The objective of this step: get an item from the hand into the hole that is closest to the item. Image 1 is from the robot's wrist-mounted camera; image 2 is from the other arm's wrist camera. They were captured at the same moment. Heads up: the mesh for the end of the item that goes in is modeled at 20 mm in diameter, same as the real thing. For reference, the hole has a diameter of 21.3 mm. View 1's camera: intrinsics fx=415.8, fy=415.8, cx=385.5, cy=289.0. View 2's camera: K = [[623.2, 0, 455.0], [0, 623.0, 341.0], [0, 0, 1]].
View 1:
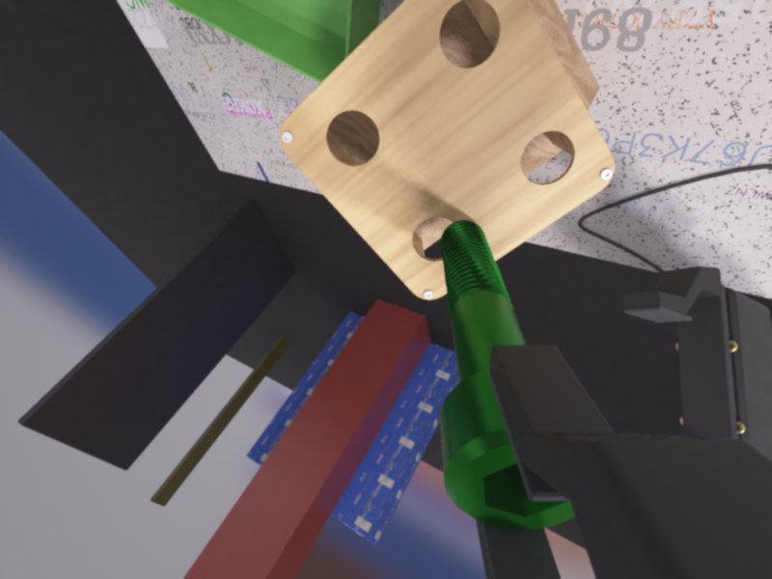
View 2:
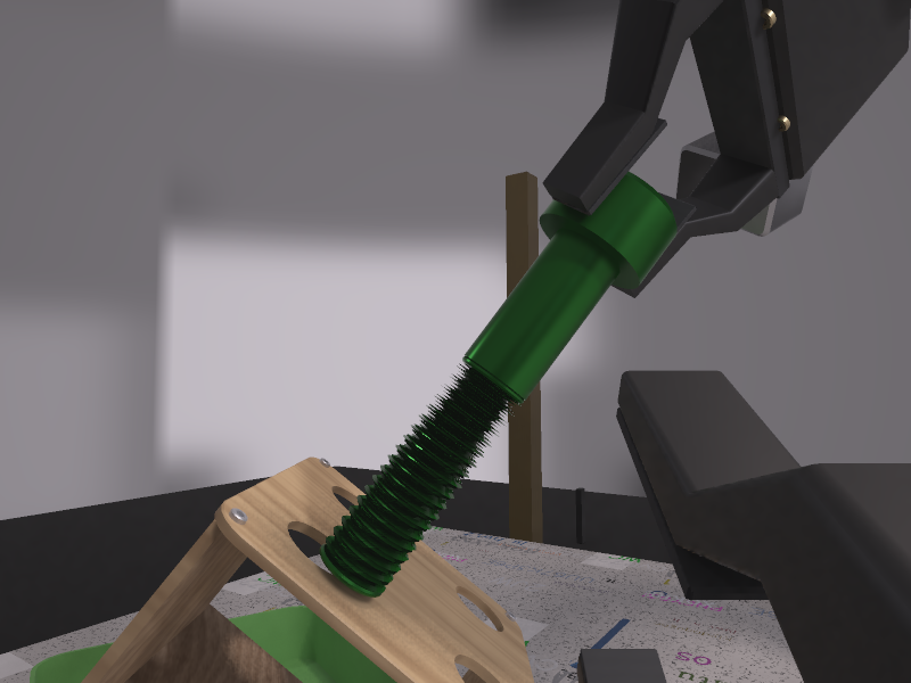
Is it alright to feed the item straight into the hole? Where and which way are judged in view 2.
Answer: Not yet. Swing the item's back end 2.0° right, pivoting on its tip. Move the item 9 mm left and 6 mm away from the camera. Then push it straight in.

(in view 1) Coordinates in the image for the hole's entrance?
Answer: (436, 239)

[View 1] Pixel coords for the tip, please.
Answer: (462, 240)

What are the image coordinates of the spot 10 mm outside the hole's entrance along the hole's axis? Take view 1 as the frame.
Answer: (437, 248)

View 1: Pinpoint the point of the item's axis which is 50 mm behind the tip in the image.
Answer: (477, 300)

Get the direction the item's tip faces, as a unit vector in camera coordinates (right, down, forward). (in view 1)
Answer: [0.06, -0.51, 0.86]

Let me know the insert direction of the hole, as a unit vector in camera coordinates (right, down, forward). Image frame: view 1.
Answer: [0.02, -0.49, 0.87]

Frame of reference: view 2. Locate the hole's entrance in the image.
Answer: (320, 548)

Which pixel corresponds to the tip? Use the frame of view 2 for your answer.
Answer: (349, 572)

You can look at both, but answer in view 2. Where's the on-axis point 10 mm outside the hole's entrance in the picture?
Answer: (345, 518)

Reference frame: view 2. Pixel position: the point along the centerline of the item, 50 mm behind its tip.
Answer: (469, 411)

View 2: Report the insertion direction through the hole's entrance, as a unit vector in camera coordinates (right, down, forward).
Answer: [-0.63, 0.78, -0.05]

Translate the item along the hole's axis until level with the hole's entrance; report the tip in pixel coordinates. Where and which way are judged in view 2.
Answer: (343, 579)

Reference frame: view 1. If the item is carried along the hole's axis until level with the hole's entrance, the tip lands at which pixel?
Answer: (461, 238)
